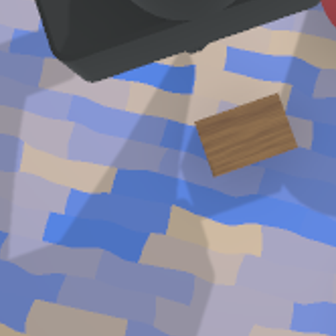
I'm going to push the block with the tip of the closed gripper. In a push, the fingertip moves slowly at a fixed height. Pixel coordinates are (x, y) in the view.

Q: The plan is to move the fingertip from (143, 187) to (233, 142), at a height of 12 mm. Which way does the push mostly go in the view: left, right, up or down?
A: right

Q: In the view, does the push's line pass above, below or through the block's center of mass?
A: Through it

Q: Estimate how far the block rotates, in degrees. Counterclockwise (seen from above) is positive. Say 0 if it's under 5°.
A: 0
